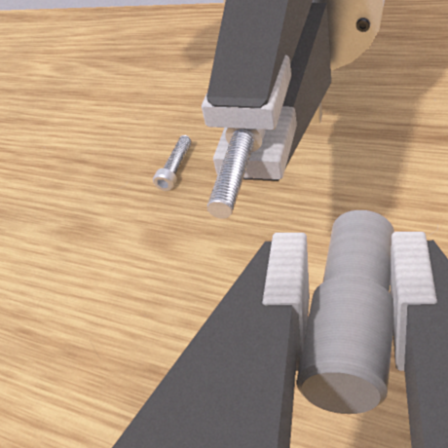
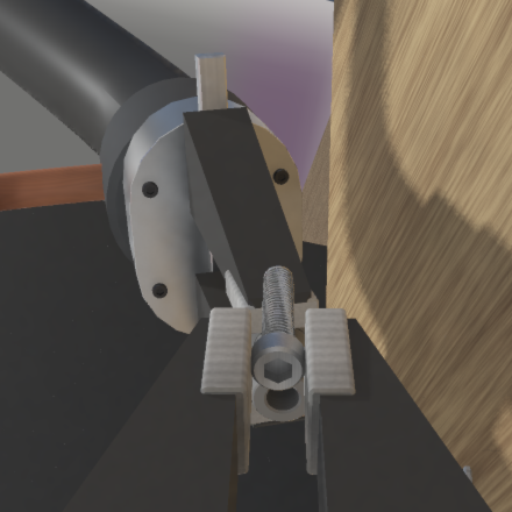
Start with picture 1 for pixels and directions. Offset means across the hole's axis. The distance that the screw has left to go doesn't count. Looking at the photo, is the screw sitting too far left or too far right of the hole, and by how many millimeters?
Too far left, 32.1 mm

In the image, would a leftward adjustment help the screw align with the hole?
No

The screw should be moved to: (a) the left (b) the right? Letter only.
b

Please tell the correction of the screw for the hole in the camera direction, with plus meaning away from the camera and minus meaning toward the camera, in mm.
-7.3 mm

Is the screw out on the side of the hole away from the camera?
Yes
